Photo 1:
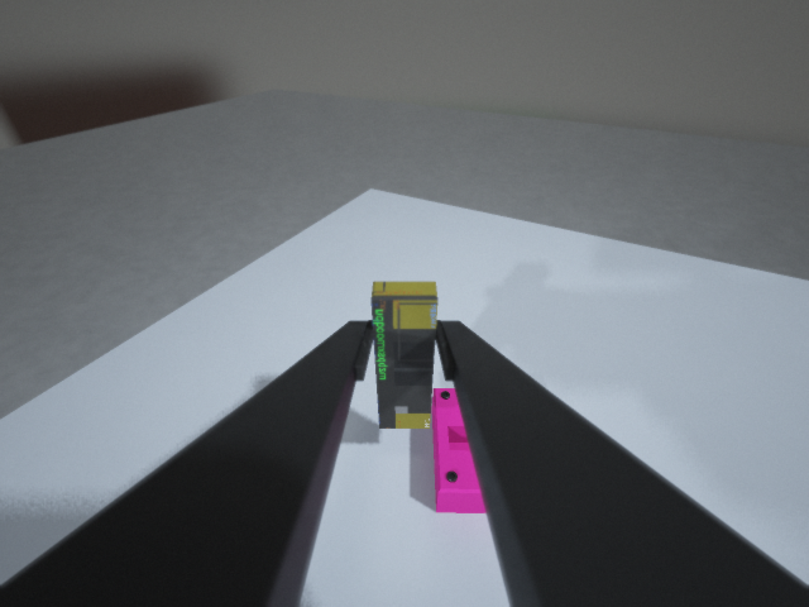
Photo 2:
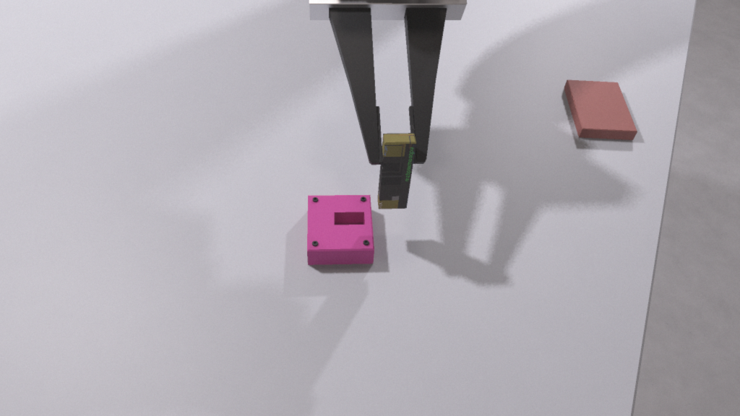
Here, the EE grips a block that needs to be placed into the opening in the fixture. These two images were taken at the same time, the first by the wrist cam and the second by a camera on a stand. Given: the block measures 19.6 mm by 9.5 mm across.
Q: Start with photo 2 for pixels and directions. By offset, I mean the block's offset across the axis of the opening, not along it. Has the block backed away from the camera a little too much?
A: Yes
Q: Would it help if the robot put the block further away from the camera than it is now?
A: No
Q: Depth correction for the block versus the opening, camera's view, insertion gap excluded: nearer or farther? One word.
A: nearer
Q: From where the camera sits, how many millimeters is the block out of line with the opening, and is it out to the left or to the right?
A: 29.1 mm, to the right
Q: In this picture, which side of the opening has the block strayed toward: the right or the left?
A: It has strayed toward the right.
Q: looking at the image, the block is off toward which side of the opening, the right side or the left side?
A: the right side
